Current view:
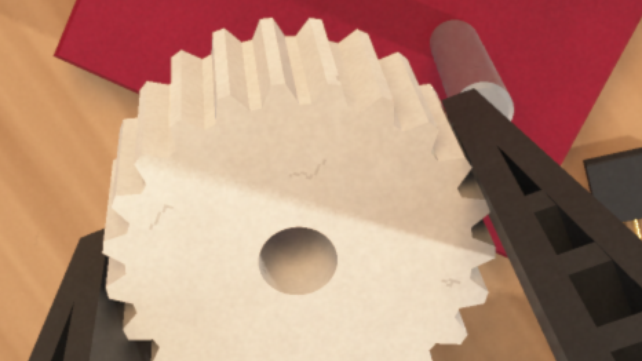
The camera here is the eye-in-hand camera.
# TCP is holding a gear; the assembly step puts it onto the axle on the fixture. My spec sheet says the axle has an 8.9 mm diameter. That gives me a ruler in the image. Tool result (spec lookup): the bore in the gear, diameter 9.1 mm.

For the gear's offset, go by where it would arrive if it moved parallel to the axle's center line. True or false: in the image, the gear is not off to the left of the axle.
False
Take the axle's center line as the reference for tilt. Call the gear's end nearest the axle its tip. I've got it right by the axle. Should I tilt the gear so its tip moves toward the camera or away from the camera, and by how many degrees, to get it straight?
Tip away from the camera, 9°
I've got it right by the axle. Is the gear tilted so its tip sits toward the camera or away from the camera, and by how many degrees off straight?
Tip toward the camera, 9°
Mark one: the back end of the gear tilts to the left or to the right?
right
